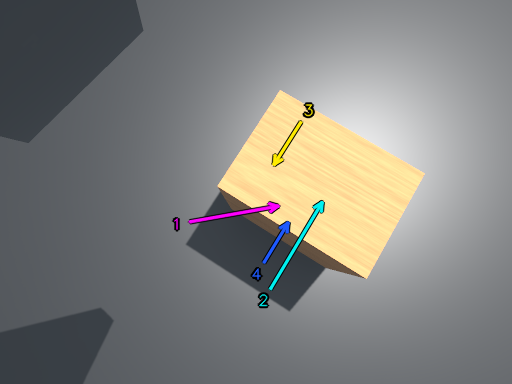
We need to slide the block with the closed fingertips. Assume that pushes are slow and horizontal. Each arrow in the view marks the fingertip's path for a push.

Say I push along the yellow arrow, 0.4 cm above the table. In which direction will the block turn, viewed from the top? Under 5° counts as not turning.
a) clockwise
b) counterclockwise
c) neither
b

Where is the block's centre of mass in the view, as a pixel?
(307, 195)
